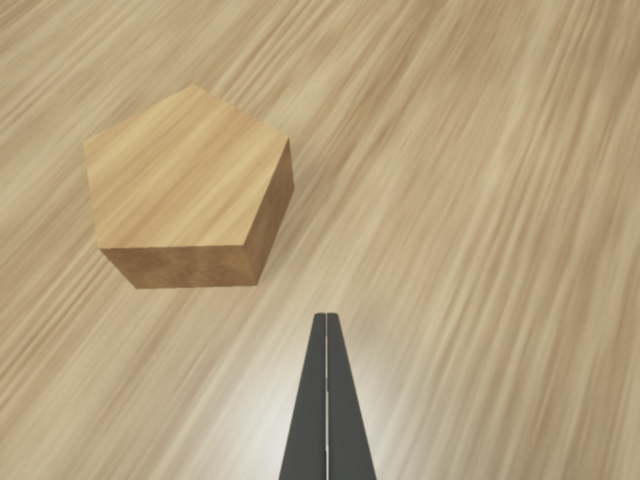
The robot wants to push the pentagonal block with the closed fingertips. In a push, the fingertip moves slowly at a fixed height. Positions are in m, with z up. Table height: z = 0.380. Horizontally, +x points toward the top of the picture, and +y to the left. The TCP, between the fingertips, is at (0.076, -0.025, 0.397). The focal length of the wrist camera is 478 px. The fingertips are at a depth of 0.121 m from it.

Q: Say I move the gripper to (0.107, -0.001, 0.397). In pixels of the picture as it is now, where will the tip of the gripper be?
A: (243, 220)

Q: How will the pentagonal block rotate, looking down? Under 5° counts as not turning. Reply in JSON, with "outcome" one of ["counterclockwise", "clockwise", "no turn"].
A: {"outcome": "no turn"}
